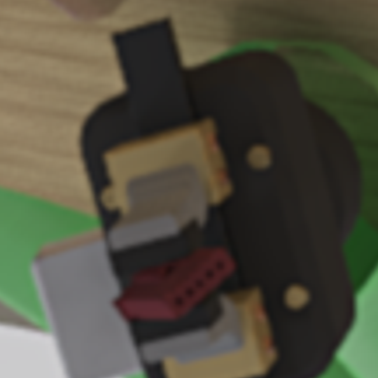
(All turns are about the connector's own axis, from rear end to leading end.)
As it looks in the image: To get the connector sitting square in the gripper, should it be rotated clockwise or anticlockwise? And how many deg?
clockwise, 20°
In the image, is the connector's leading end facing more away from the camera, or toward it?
toward
